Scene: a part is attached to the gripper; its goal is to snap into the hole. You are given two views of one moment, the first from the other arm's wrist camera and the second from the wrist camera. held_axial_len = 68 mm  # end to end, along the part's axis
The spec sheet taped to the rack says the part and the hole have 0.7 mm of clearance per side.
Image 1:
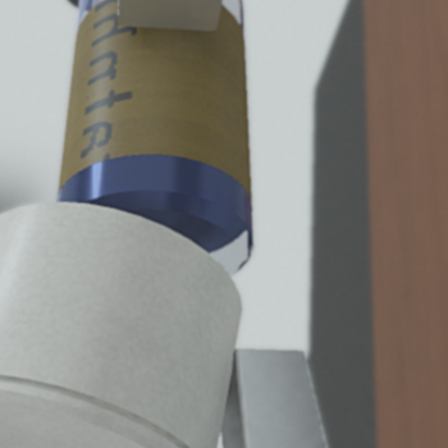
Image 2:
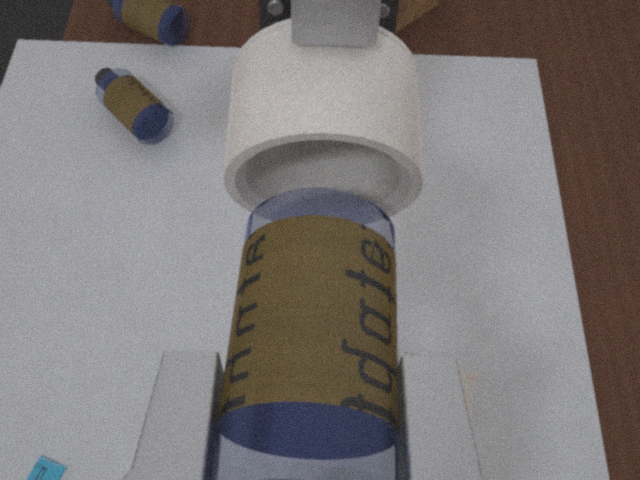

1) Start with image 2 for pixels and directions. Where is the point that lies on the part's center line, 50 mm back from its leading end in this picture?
(305, 463)
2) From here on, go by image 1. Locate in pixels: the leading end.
(151, 257)
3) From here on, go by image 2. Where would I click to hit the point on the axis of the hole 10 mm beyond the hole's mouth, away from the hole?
(322, 230)
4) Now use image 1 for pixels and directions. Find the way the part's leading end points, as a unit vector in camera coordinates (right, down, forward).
[-0.07, 0.84, -0.54]
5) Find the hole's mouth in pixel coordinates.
(106, 287)
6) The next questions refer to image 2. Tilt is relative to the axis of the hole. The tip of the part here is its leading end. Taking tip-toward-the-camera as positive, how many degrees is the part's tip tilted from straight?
-11 degrees
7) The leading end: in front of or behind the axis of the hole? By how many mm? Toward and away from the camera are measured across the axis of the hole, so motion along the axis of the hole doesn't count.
Behind, 6 mm
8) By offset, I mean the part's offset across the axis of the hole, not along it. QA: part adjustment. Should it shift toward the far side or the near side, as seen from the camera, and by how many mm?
Near side, 6 mm
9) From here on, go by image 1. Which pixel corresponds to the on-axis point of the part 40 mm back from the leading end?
(158, 70)
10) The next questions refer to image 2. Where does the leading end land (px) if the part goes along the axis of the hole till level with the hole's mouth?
(321, 199)
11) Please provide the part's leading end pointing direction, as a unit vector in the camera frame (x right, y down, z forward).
[0.06, -0.82, 0.56]
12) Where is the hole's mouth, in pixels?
(323, 187)
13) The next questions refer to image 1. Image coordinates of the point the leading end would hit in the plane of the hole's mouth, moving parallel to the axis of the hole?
(141, 295)
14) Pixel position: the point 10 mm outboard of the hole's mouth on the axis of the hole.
(121, 235)
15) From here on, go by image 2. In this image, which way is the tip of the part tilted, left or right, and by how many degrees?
Right, 2 degrees
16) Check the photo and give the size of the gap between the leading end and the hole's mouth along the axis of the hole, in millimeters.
7 mm
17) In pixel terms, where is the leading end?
(320, 228)
